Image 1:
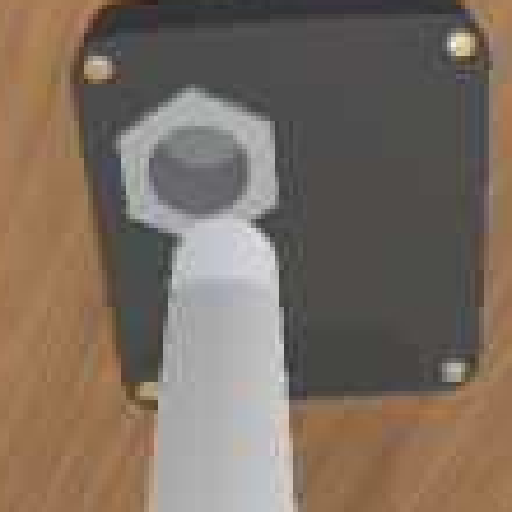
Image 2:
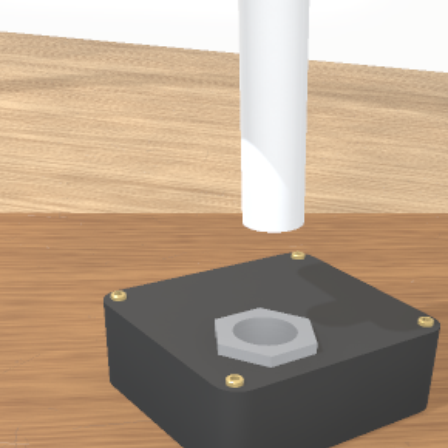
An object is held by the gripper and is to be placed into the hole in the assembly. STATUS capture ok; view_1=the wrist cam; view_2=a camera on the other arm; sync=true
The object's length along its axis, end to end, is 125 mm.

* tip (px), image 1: [224, 265]
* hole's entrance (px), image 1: [198, 171]
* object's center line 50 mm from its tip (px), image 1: [222, 436]
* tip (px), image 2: [273, 221]
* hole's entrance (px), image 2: [265, 330]
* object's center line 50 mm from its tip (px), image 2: [273, 14]
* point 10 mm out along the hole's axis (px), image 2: [266, 298]
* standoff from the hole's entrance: 30 mm
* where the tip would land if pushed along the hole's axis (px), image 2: [269, 321]
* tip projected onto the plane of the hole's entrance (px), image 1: [226, 192]

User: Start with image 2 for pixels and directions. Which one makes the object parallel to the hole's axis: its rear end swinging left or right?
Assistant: right

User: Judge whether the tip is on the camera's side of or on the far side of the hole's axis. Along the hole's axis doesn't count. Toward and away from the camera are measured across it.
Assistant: far side
